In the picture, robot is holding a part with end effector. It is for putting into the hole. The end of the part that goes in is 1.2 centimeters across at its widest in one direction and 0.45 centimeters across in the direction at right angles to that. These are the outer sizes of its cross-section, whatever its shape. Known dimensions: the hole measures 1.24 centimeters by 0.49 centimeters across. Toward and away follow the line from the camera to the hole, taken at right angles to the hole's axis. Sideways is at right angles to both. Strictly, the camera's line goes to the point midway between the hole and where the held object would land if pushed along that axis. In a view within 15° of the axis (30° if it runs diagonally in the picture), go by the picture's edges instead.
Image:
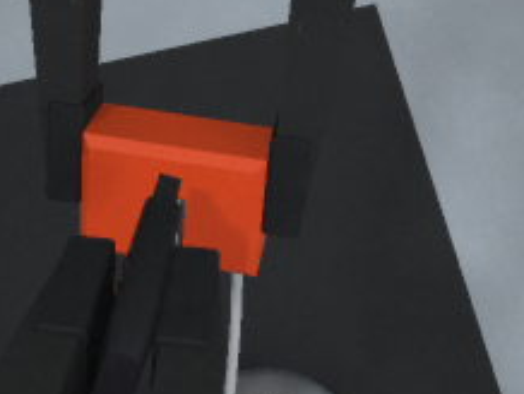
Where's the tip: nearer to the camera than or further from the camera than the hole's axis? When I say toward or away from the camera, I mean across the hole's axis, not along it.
nearer
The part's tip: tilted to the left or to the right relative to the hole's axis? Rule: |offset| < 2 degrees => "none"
left
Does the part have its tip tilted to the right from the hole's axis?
no
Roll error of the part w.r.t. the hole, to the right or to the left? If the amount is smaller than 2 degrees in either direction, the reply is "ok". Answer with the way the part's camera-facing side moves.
right
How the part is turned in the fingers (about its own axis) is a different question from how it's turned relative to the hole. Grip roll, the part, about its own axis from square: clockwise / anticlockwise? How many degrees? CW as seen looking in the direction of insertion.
14 degrees clockwise
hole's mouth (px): (170, 223)
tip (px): (162, 199)
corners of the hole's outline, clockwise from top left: (160, 196), (183, 200), (180, 250), (158, 246)
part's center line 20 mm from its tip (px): (146, 263)
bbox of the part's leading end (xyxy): [143, 171, 182, 227]
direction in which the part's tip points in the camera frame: [0.05, -0.32, 0.95]
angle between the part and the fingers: 0 degrees
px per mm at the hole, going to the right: 4.7
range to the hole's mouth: 20.9 cm
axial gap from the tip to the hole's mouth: 9.4 mm
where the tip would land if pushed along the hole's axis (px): (173, 175)
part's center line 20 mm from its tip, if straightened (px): (134, 261)
